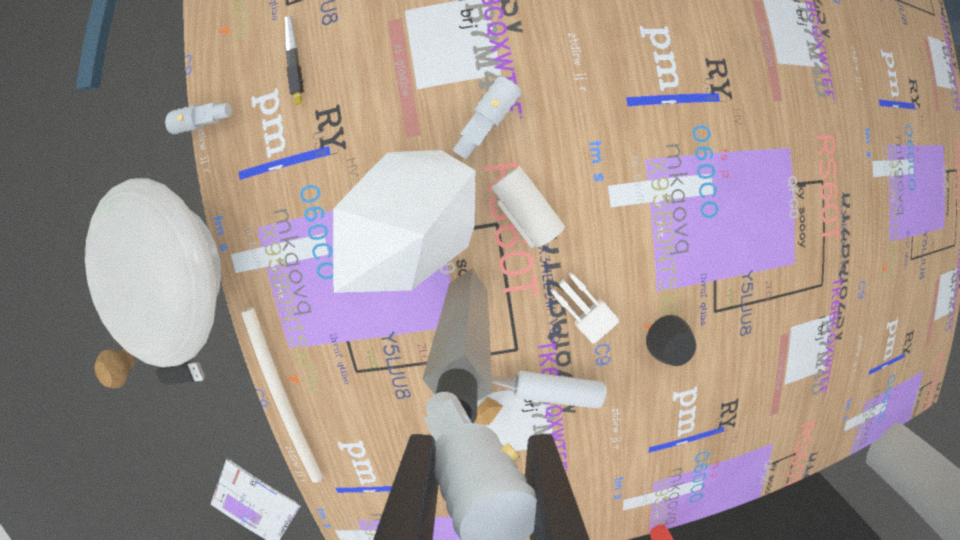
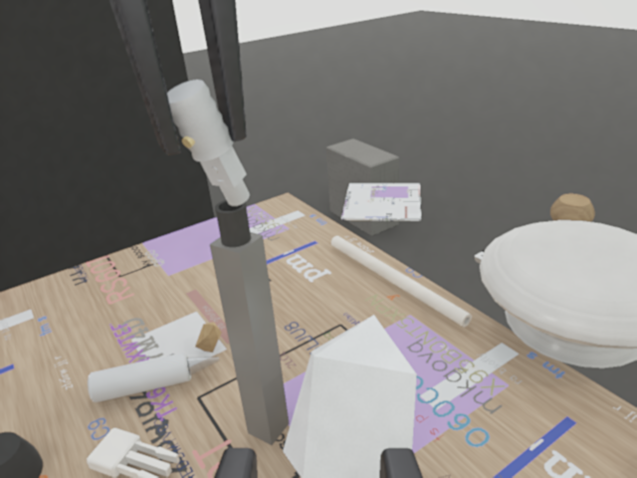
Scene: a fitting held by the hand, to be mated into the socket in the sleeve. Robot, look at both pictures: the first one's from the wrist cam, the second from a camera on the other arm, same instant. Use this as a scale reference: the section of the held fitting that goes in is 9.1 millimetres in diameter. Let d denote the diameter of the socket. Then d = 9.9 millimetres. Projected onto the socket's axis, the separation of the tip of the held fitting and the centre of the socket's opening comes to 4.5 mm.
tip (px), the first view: (442, 406)
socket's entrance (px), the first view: (454, 413)
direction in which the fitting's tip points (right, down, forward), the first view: [-0.29, -0.16, 0.94]
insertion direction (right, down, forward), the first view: [0.00, -0.23, 0.97]
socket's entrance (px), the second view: (230, 205)
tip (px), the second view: (239, 198)
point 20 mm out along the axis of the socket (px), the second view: (222, 159)
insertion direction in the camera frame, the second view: [0.07, 0.86, 0.51]
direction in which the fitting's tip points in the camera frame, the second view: [0.30, 0.71, 0.63]
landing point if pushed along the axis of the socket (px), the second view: (240, 208)
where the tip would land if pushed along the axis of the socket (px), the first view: (444, 397)
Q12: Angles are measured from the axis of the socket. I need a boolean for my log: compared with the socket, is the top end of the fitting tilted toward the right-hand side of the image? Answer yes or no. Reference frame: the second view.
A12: no
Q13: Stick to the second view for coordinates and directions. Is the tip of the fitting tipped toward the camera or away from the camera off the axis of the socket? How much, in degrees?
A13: 8° away
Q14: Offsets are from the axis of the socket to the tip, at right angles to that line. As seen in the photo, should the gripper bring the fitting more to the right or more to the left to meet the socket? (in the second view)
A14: It should bring it more to the left.
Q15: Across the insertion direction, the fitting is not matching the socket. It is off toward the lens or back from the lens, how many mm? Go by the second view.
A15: Toward the lens, 4.2 mm.
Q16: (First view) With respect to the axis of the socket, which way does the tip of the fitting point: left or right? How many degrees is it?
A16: 16° left
